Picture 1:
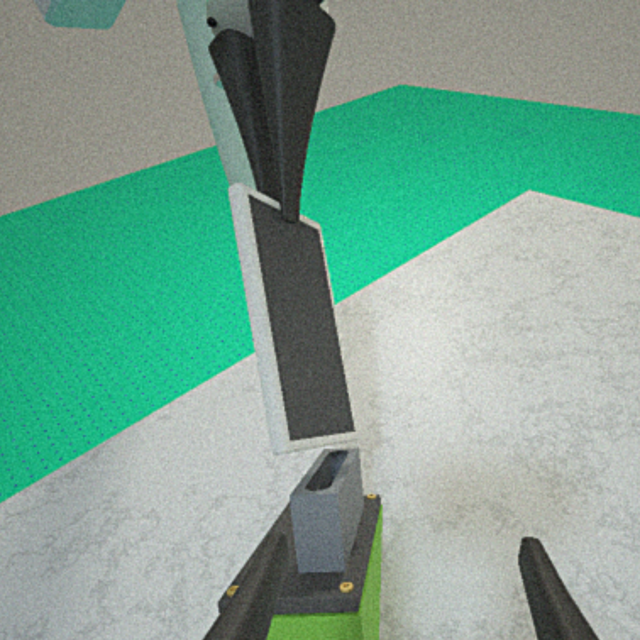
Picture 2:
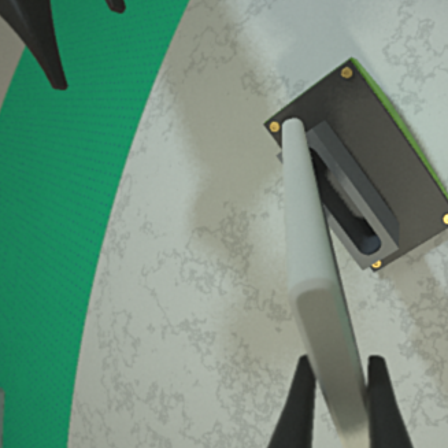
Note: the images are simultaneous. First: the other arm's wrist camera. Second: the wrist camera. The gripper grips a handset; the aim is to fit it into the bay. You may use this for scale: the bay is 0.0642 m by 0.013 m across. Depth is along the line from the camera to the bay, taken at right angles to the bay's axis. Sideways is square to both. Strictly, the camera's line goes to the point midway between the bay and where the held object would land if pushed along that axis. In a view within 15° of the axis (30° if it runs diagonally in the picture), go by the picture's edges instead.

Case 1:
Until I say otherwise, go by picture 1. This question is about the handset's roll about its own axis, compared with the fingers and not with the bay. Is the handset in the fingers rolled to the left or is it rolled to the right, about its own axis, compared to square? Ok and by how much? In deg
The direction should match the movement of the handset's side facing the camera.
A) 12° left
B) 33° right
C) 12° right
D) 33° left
C
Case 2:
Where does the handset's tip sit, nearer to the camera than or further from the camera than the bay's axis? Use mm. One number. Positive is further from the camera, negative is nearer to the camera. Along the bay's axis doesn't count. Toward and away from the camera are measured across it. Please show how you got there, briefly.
Picture 1: tip at [320, 447], bay at [329, 467]
Picture 2: tip at [306, 181], bay at [338, 202]
Let g be the gap along the axis, d the offset away from picture 1's camera, and s the offset to the right in picture 1
s ≈ -3.4 mm
In picture 1 it looks 10.5 mm out along the axis: 0.95 g + 0.31 d = 10.5
In picture 2 it looks -16.7 mm across the axis (right is positive): 0.96 d - 0.28 s = -16.7
Solving: g = 17.1 mm, d = -18.4 mm
Answer: -18.4
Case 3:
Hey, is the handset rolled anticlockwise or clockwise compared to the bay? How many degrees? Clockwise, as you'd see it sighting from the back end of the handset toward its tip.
clockwise, 24°
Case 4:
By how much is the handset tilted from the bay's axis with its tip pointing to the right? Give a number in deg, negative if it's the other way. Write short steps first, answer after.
Tip at [320, 447]
50 mm back along its center line: [303, 349]
If it were straight, that would be at [309, 345]
The difference has a component of 7.3 px to the left
At about 2.09 px/mm, that's 7.3 / 2.09 = 3.5 mm
Its back end leans asin(3.5 / 50) = 4° that way, so its tip points to the right
Answer: +4
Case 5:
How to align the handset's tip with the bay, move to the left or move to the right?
right
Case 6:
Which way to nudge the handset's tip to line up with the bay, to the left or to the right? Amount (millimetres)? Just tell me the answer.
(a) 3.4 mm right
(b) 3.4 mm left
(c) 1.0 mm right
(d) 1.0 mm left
a
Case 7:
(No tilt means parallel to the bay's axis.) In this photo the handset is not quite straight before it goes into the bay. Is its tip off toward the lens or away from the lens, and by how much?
Toward the lens, 16°
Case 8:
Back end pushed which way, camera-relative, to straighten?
Toward the camera.
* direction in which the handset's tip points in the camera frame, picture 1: [0.18, 0.98, -0.06]
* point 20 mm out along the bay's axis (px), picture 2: [332, 215]
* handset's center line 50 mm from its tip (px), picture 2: [315, 232]
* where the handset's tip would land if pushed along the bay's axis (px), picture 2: [313, 173]
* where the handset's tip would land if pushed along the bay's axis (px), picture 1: [324, 480]
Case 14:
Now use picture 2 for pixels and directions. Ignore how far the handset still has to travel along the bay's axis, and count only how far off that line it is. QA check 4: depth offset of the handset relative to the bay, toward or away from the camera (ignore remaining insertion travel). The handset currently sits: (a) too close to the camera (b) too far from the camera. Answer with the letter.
a
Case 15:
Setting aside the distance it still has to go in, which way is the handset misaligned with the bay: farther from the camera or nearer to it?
Nearer
